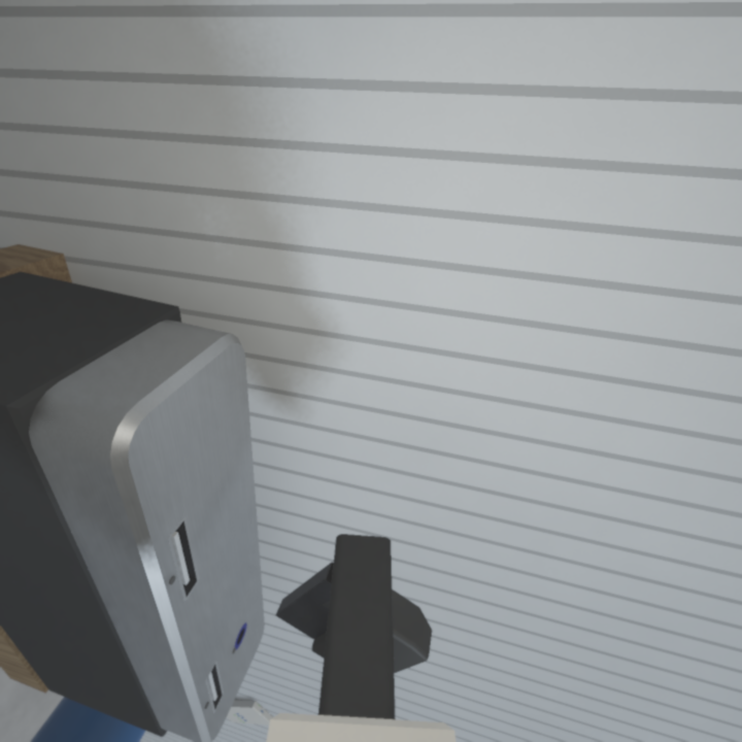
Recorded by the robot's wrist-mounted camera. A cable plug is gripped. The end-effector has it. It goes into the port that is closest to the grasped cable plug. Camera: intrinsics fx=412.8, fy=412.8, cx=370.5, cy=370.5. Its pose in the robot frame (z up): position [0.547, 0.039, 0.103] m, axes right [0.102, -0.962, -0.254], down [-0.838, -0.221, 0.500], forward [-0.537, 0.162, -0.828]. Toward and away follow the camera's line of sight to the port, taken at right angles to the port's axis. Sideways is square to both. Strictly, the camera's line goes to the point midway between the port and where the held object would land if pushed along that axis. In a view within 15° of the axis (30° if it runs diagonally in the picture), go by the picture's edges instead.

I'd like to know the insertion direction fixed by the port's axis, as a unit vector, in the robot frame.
[0.00, 1.00, 0.00]
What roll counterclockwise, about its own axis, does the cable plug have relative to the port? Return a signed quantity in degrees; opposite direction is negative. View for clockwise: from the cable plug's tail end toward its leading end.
0.6
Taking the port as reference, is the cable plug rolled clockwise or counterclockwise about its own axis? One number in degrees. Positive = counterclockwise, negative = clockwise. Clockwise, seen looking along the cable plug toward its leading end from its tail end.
0.6
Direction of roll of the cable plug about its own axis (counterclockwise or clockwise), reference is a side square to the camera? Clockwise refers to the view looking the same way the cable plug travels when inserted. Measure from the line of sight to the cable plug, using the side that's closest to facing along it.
Clockwise
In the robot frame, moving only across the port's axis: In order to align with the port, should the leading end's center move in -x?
Yes
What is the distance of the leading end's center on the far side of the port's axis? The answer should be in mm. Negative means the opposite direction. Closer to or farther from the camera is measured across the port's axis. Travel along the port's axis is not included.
-4
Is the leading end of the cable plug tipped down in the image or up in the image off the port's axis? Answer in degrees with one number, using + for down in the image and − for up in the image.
-12.0
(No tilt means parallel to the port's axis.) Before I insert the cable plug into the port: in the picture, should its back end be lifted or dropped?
Lifted
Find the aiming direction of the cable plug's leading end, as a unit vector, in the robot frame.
[0.47, 0.88, 0.01]
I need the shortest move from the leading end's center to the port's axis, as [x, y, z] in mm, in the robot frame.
[-4.3, 0.0, -0.1]
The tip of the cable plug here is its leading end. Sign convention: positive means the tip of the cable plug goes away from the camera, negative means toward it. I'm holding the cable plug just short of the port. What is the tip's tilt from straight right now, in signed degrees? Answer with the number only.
-25.8
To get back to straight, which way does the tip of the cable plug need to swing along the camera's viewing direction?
Away from the camera
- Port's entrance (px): x=185, y=560
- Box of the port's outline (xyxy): [170, 520, 197, 597]
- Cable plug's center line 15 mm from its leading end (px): x=353, y=623
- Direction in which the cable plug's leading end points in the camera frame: [-0.80, -0.59, -0.12]
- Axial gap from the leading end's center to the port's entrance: 31 mm
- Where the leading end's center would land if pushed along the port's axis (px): x=182, y=550
